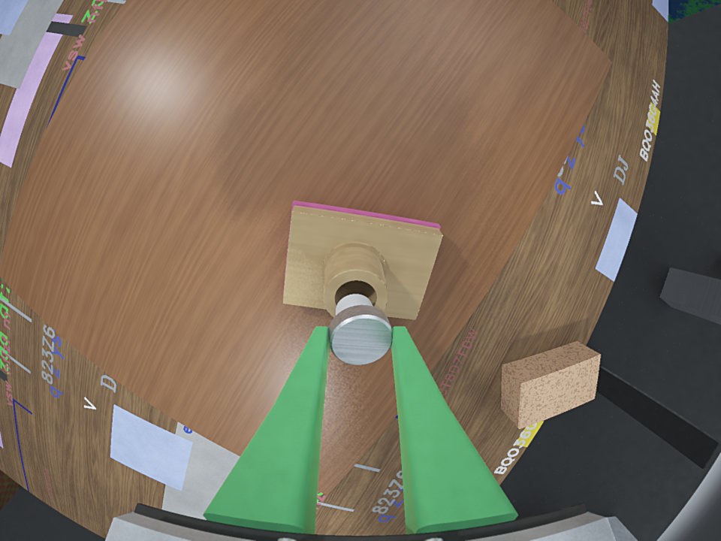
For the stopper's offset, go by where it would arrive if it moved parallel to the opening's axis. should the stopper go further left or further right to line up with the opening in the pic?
further right
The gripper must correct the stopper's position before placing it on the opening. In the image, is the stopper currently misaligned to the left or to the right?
To the left
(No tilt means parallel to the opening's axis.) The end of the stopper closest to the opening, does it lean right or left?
It leans left.
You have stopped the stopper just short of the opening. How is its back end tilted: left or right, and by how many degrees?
Right, 6°
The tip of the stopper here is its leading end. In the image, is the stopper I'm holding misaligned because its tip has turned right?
No
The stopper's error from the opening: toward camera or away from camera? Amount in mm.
Away from camera, 4 mm.
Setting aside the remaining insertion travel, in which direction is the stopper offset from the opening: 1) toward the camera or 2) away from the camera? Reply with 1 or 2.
2
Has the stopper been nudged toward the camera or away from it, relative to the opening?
Away from it
